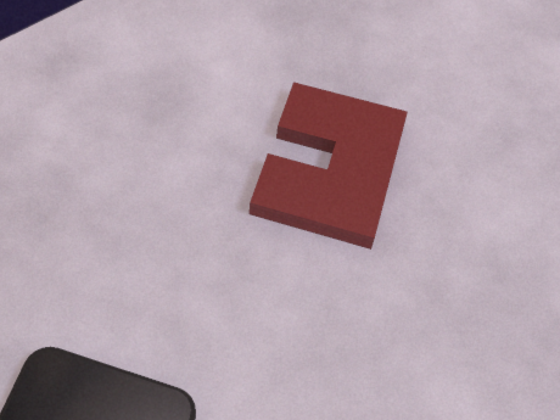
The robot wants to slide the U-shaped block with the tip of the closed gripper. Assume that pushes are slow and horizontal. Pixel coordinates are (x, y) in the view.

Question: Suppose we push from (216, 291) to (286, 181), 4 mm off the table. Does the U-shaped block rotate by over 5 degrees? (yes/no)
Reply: yes

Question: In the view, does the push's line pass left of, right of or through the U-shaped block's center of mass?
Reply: Left of it

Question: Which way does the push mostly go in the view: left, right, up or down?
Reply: up
